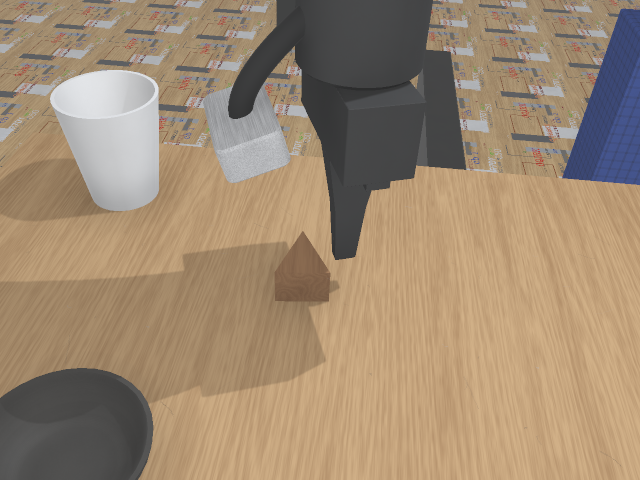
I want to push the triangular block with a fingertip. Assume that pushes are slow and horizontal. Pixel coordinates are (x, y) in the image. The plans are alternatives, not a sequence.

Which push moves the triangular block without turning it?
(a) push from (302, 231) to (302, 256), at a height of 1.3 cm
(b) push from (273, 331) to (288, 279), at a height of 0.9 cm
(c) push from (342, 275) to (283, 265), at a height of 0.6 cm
(a)

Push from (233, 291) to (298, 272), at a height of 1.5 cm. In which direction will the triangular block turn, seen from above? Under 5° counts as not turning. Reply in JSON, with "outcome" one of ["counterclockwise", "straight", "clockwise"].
{"outcome": "counterclockwise"}

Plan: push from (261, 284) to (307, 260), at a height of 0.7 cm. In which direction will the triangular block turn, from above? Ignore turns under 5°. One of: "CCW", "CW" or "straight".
CW

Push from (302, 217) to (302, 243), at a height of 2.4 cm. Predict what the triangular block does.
It slides along with almost no turn.

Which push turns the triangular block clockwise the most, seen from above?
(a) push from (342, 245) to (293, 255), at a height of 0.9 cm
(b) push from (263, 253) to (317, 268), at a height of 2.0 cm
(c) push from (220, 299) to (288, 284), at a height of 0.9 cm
(b)

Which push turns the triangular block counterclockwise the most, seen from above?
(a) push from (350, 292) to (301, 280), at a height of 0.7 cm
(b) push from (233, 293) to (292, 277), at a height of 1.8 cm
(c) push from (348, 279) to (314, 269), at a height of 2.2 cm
(b)
